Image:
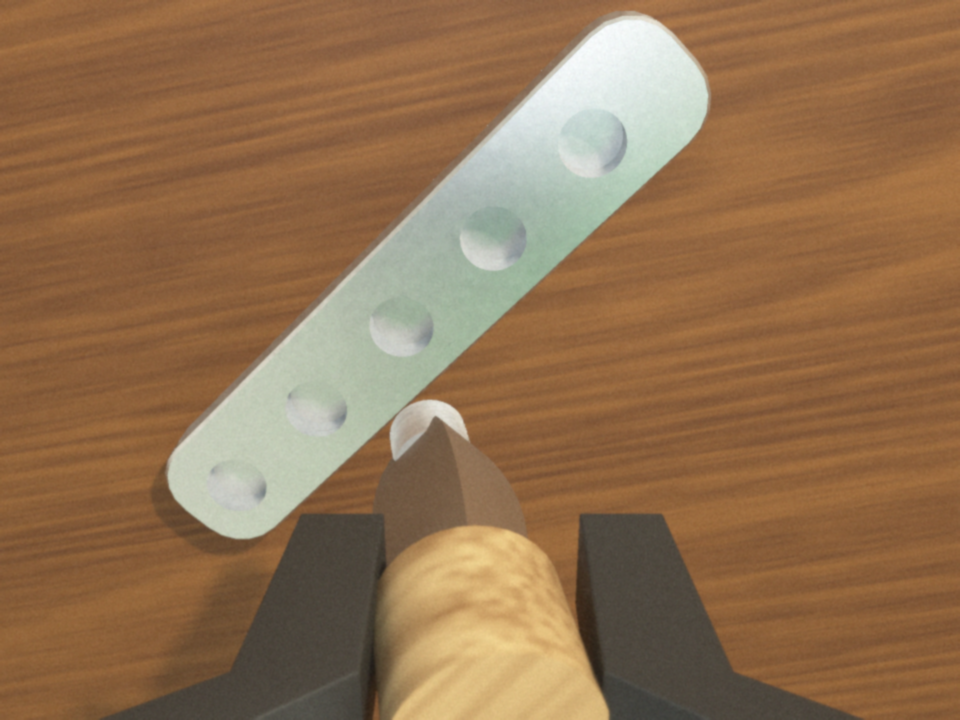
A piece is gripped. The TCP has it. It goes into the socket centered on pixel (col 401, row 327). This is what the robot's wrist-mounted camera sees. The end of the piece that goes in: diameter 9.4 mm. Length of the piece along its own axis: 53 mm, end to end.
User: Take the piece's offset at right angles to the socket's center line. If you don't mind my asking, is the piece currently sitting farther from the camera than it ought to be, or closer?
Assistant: closer
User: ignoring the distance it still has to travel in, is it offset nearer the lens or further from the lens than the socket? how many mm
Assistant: nearer the lens, 5.1 mm
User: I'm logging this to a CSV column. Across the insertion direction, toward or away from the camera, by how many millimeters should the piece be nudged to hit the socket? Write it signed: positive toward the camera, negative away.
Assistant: -5.1
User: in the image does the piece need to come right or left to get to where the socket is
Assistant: left
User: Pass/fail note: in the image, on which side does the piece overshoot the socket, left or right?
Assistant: Right
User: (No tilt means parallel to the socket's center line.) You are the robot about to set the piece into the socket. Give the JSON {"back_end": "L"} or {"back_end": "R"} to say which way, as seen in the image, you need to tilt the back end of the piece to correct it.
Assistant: {"back_end": "L"}
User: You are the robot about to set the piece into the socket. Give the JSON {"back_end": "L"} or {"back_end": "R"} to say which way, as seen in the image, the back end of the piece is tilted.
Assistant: {"back_end": "R"}
